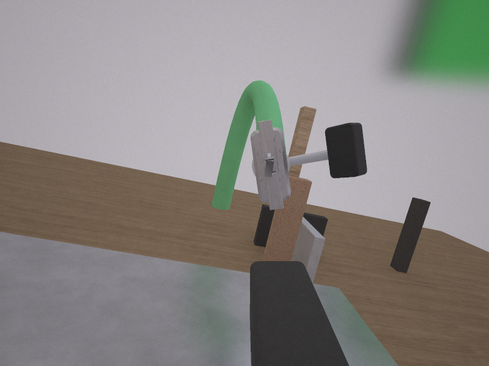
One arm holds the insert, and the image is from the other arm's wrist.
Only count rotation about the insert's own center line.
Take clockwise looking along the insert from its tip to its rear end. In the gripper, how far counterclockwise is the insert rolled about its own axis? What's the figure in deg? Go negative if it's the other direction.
-16
